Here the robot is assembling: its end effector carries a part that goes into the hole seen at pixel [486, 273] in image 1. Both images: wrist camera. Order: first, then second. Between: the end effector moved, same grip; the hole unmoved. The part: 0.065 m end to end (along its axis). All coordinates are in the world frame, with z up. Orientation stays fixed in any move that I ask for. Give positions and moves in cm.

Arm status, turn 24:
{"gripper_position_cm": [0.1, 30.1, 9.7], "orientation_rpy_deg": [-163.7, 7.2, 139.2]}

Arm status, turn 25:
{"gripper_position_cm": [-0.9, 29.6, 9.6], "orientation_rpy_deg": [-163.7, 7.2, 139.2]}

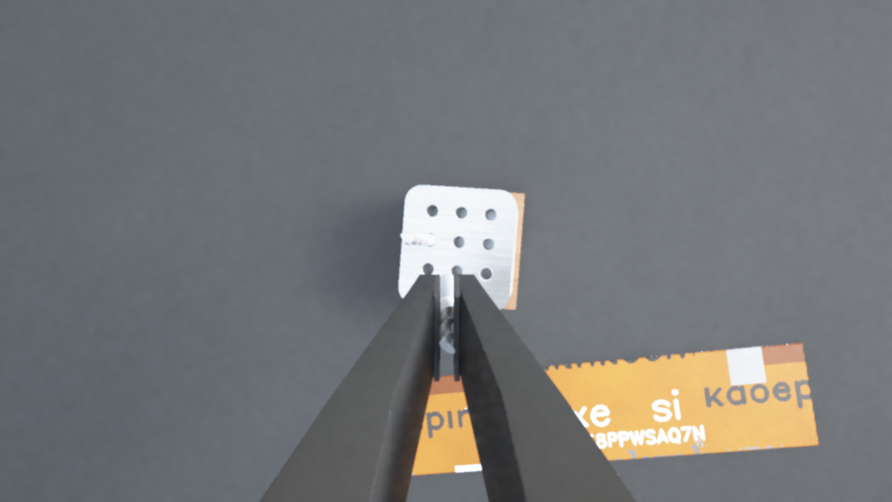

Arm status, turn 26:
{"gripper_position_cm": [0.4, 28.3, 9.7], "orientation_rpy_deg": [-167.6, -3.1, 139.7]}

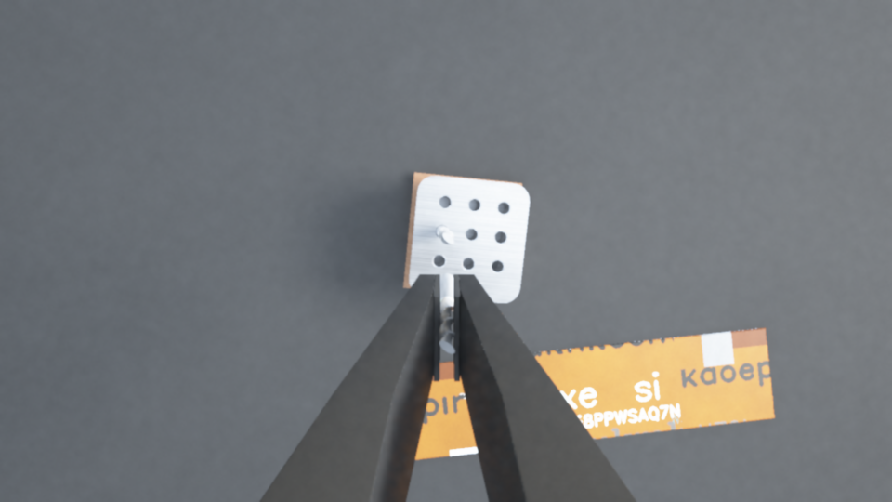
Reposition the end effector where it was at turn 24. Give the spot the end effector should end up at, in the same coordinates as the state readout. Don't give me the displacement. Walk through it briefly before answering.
Now at [0.4, 28.3, 9.7]
Move by [-0.3, 1.8, 0.0]
x: 0.4 - 0.3 = 0.1
y: 28.3 + 1.8 = 30.1
z: 9.7 + 0.0 = 9.7
Answer: [0.1, 30.1, 9.7]
